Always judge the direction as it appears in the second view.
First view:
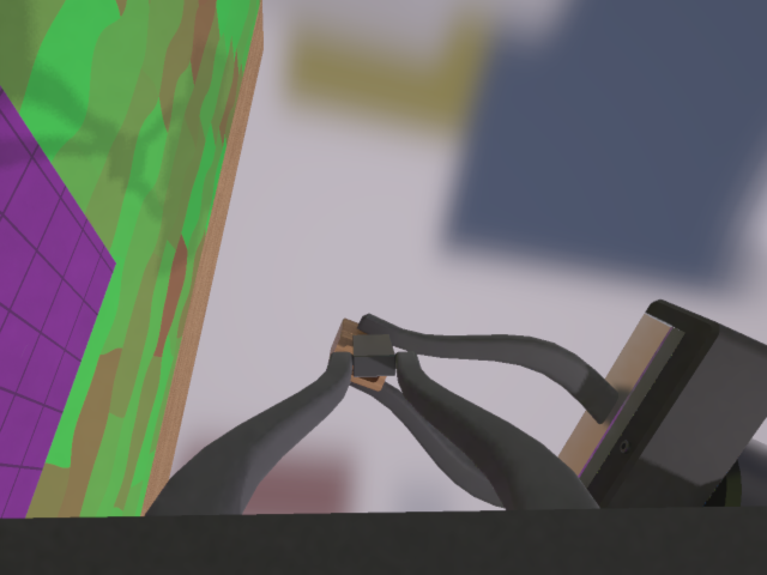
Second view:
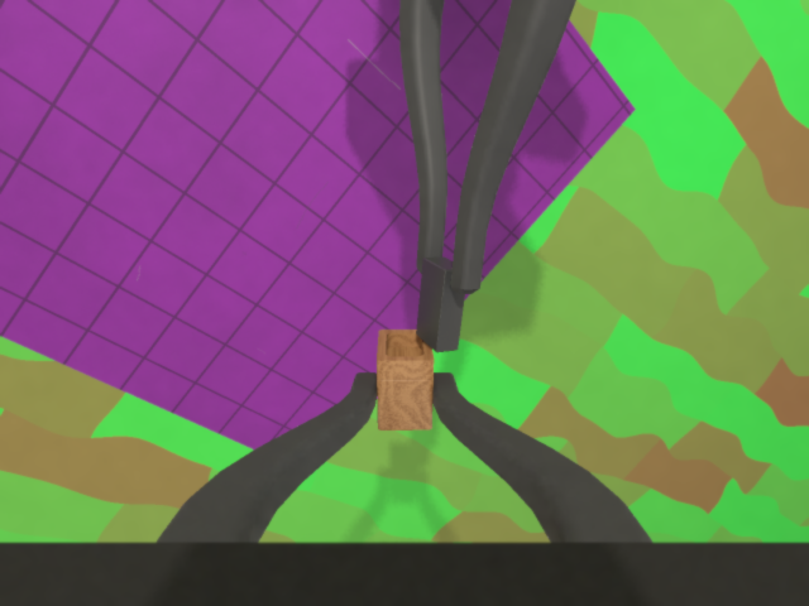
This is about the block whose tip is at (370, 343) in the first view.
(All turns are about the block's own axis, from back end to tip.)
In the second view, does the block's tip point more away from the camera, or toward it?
away
